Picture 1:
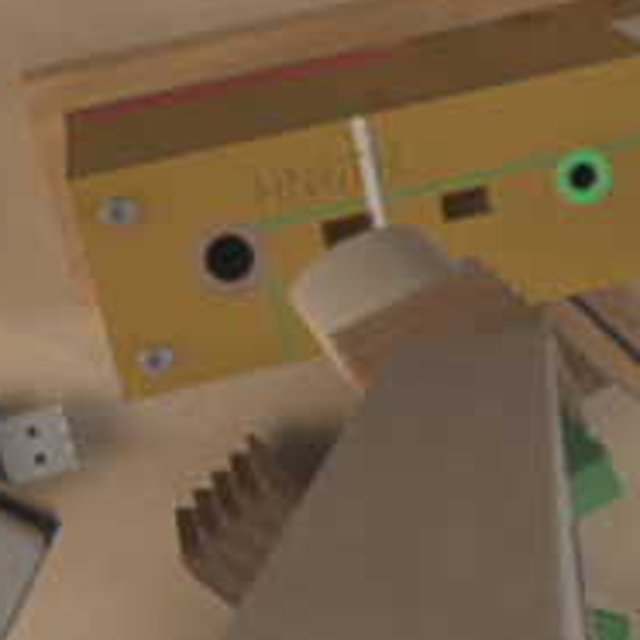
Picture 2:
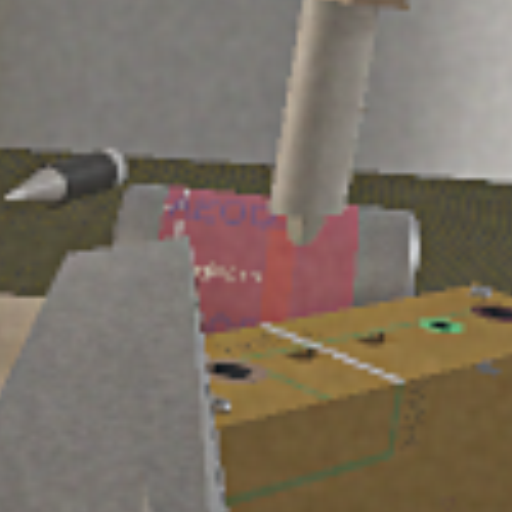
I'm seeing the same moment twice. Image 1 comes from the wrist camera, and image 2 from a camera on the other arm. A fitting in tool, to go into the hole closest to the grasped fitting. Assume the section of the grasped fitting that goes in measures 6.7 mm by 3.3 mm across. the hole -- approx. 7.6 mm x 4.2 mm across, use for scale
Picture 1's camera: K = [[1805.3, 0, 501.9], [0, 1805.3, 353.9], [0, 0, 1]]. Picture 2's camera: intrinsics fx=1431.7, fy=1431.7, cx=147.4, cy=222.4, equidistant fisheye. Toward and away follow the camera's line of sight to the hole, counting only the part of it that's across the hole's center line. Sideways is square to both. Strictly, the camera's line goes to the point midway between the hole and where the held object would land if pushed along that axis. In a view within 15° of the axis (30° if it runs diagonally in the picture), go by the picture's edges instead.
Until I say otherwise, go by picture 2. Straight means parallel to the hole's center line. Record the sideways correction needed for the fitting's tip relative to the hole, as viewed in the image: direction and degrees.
Right, 3.8°

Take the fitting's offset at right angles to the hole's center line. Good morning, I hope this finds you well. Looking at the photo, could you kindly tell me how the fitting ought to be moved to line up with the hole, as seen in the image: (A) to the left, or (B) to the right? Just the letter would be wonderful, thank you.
B

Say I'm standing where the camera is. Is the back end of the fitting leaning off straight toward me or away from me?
Away
